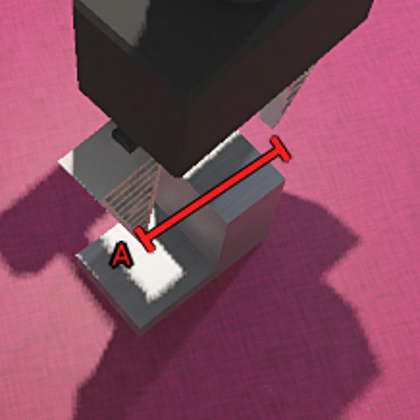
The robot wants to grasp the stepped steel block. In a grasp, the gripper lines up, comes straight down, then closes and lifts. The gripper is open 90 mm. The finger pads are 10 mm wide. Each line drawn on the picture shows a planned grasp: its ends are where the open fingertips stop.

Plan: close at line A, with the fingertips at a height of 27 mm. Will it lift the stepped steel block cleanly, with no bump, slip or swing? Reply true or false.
true
